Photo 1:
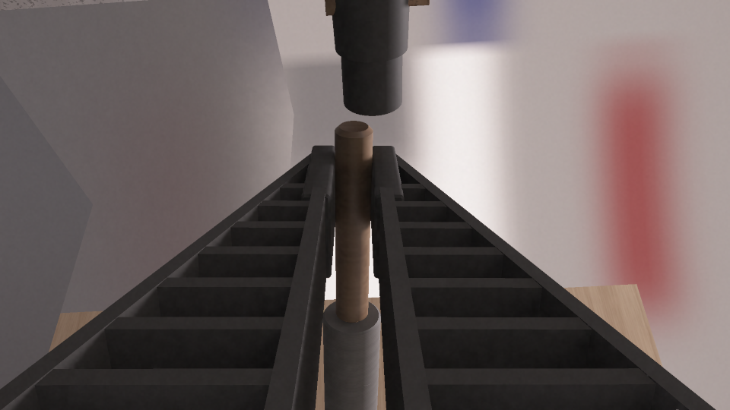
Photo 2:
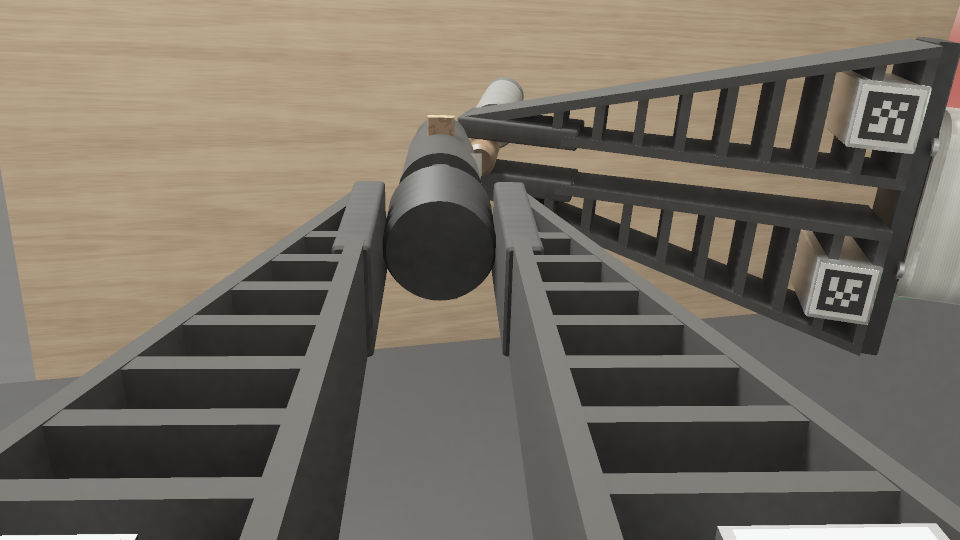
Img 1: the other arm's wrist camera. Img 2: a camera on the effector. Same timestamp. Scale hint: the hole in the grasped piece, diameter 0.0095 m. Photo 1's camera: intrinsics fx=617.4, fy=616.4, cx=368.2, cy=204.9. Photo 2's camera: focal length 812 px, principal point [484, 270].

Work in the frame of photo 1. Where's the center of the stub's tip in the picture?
[353, 126]
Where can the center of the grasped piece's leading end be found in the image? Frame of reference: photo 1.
[372, 102]
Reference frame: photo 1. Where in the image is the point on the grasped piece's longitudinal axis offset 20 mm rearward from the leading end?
[370, 25]
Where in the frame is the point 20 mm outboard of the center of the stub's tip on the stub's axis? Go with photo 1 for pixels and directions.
[354, 42]
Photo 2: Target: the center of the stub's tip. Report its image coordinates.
[478, 161]
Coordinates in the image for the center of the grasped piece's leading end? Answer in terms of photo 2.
[441, 142]
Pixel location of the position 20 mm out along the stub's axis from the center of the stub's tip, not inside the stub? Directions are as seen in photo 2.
[472, 177]
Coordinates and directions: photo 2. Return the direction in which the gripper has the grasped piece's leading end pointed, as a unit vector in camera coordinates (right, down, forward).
[-0.05, -0.39, 0.92]
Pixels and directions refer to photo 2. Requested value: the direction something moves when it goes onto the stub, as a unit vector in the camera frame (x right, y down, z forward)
[0.08, -0.34, 0.94]
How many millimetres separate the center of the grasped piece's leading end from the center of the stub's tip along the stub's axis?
2.1 mm
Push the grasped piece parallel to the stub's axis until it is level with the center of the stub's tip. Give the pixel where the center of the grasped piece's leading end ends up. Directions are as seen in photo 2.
[442, 140]
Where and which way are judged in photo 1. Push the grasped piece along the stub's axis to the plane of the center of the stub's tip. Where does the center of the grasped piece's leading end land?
[372, 110]
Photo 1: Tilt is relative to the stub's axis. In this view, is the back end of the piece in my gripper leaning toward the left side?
Yes
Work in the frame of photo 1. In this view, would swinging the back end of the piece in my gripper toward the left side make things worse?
Yes
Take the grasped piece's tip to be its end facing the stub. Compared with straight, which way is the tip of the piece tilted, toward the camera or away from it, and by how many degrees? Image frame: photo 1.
Away from the camera, 7°
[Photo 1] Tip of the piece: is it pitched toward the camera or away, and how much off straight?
Away, 7°
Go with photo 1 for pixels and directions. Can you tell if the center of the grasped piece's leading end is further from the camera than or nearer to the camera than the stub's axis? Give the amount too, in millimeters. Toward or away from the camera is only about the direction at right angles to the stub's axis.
further, 10.8 mm
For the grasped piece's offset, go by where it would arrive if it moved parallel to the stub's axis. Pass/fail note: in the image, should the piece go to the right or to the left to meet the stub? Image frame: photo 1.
To the left
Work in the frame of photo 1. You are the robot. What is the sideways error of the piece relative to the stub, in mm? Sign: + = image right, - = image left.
+4.5 mm
